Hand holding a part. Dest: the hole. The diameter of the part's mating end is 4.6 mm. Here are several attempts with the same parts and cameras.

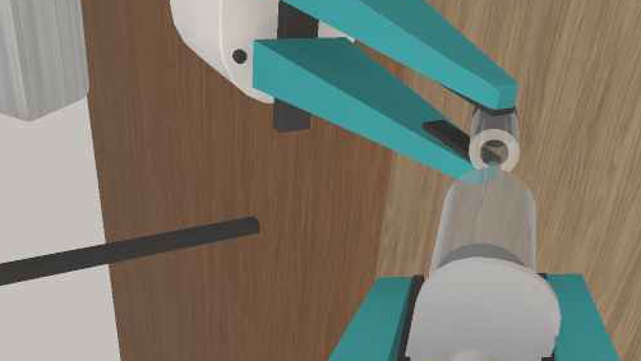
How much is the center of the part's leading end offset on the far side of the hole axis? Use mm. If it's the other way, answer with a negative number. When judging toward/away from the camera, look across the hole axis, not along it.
-4.2
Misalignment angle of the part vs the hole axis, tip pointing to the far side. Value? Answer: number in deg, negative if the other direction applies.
0
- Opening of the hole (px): (494, 153)

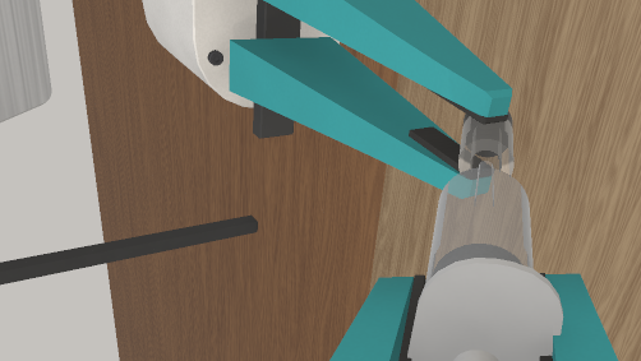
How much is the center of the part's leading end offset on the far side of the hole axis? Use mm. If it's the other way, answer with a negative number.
0.0
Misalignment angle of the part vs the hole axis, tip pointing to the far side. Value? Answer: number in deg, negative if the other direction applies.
0
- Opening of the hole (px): (486, 164)
